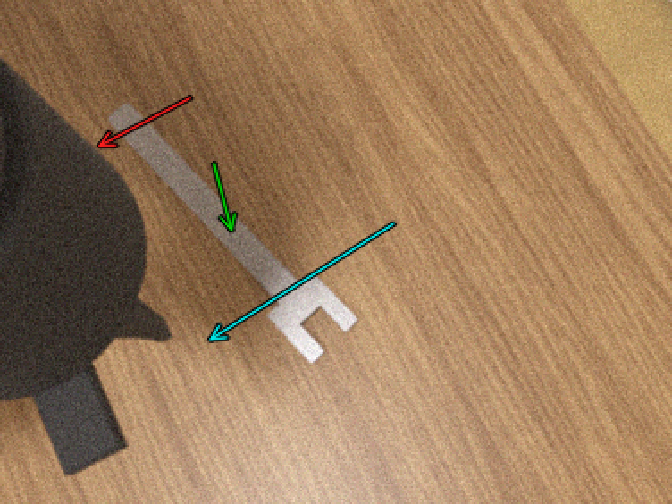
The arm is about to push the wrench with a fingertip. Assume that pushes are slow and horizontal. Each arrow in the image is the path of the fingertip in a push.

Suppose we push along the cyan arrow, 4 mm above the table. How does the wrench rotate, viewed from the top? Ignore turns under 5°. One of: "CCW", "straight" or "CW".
CW
